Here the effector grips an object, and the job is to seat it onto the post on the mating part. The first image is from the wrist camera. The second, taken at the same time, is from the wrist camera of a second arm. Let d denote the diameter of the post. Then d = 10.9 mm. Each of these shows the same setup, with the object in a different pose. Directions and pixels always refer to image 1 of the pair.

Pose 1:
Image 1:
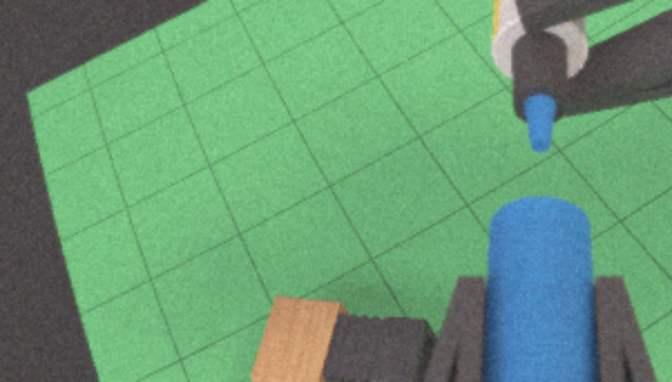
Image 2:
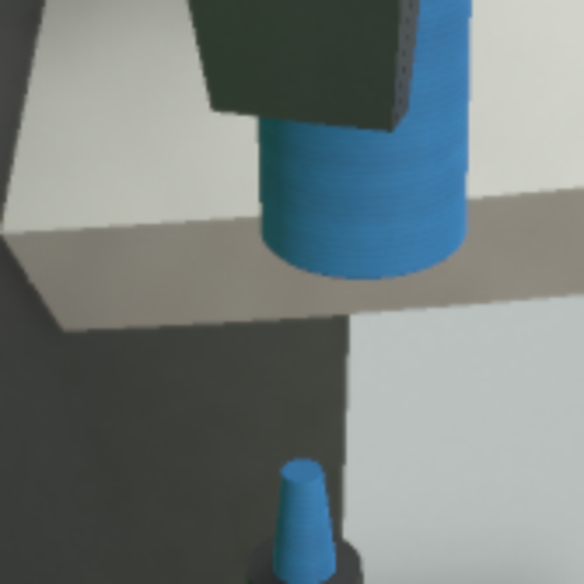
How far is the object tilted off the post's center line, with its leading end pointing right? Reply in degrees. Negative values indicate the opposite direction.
0

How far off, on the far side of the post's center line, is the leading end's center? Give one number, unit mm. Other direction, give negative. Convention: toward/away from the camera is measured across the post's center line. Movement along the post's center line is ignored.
-5.1

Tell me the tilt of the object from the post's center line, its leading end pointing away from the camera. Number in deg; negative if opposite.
0

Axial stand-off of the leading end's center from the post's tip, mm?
22.9 mm

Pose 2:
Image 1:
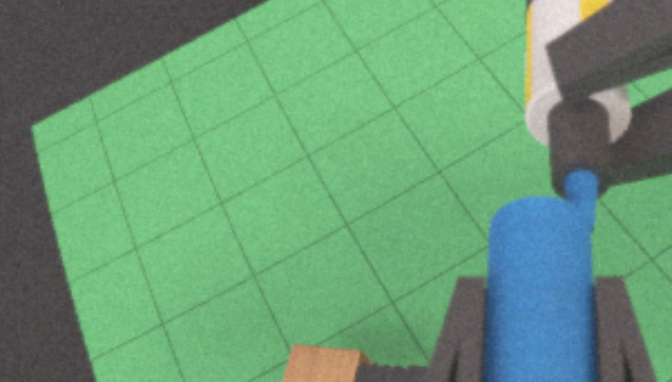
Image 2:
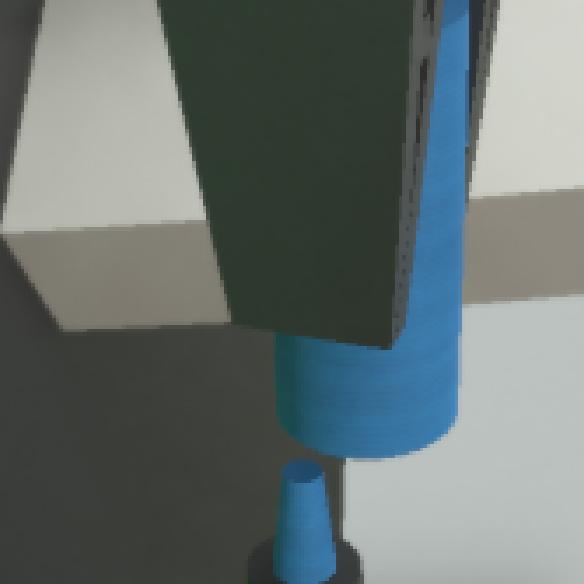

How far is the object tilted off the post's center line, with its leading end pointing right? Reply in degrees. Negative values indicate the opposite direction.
0

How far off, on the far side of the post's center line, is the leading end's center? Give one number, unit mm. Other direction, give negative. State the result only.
-3.6

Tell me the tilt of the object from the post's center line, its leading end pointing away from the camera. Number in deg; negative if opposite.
0

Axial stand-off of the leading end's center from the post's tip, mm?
2.5 mm

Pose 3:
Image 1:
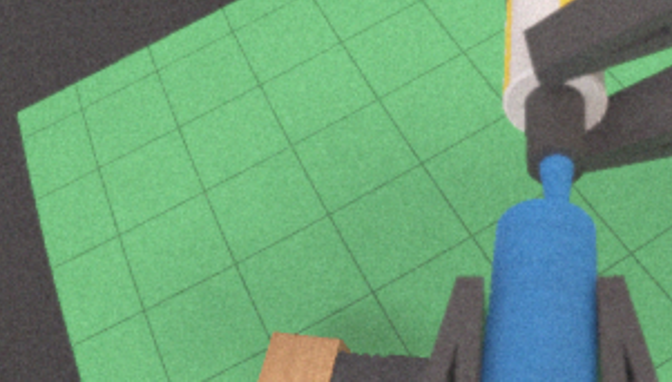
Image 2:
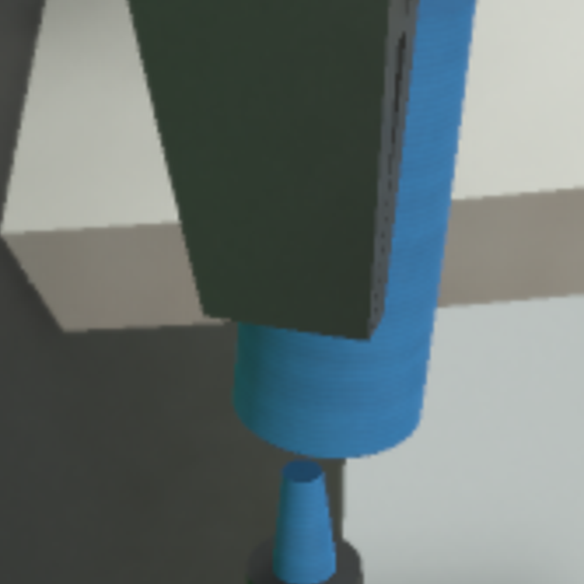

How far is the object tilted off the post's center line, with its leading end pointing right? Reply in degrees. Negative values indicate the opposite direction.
2

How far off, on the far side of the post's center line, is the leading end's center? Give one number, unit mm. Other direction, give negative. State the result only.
-1.6

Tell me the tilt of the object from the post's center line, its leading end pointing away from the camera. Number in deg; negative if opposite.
5

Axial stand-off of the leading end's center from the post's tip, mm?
5.5 mm

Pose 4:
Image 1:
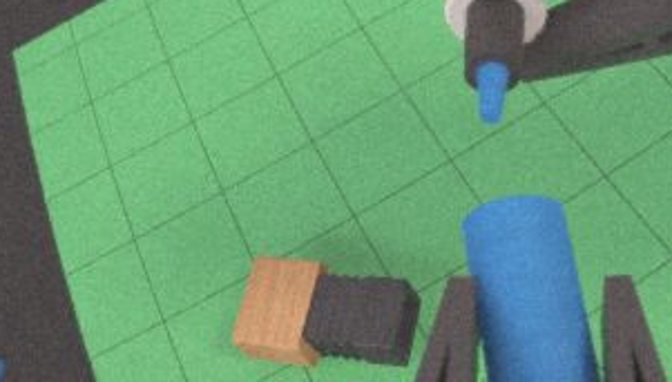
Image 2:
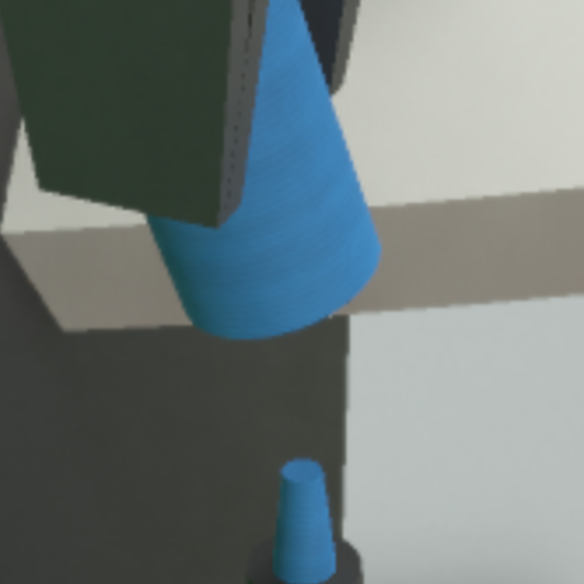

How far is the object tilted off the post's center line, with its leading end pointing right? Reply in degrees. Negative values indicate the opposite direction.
-11

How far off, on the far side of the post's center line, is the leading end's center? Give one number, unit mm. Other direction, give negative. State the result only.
-0.3

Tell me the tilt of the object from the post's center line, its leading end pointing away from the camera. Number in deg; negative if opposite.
-13

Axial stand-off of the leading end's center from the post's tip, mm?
20.5 mm

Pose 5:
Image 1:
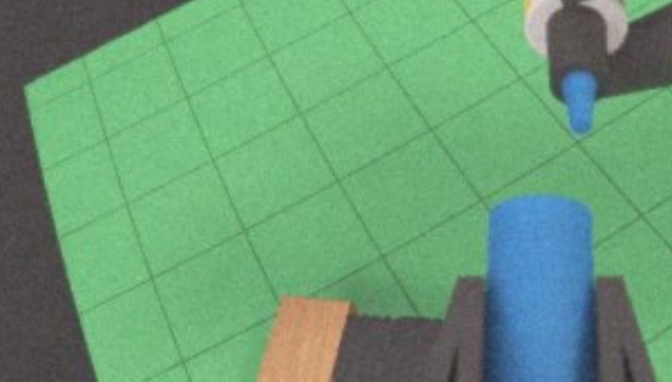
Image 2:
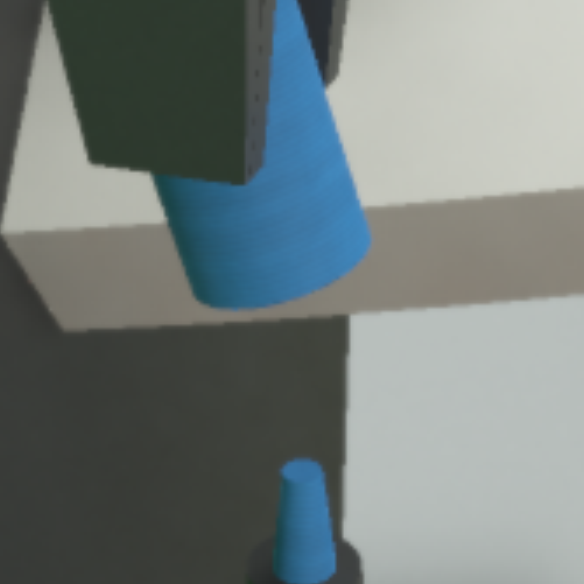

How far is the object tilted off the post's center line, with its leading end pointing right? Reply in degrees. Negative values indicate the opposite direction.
1

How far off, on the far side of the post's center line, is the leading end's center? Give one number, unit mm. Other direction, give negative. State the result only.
3.3

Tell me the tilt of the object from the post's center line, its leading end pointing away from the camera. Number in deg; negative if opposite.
-17

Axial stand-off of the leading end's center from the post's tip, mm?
15.3 mm
